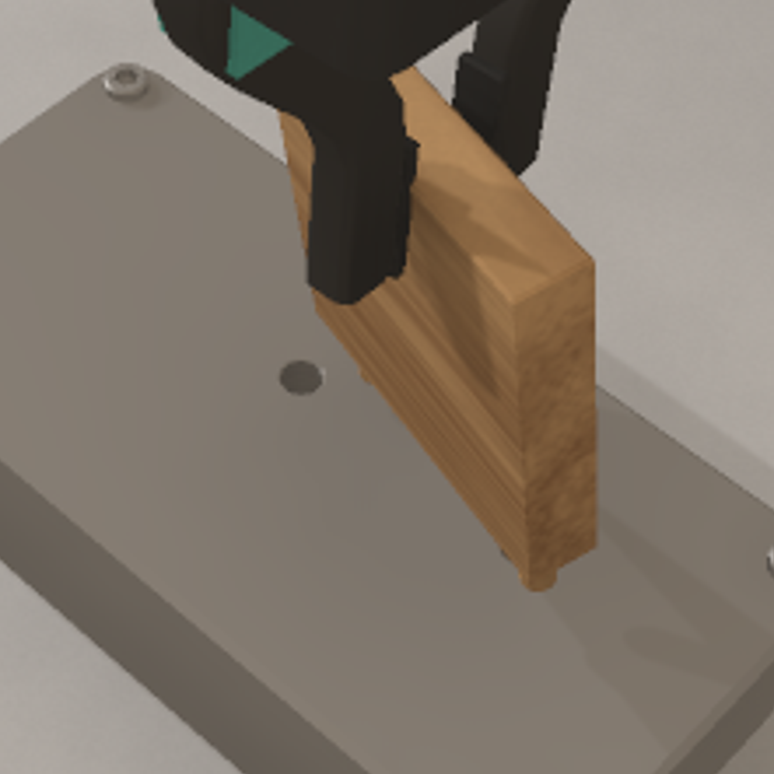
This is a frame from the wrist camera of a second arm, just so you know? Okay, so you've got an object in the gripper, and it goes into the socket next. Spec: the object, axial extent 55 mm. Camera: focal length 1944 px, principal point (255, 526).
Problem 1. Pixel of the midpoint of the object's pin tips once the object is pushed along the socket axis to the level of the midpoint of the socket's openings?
(450, 492)
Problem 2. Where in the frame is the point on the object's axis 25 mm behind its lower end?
(439, 335)
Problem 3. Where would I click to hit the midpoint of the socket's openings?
(409, 458)
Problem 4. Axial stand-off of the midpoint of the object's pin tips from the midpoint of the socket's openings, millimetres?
4.3 mm
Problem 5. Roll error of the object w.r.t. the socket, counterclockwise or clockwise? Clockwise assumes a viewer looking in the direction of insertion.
clockwise
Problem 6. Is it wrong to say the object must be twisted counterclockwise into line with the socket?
No
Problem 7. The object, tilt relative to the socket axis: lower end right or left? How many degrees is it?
9° right
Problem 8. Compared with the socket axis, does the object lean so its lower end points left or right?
right
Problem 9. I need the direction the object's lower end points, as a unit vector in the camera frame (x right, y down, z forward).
[0.15, 0.55, 0.82]
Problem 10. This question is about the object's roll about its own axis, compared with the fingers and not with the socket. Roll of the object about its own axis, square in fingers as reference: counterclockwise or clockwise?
clockwise
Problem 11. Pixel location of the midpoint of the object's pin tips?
(454, 471)
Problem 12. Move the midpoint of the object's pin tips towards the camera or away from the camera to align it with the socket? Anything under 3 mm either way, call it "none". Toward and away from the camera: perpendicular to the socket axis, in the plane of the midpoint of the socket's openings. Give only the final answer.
away
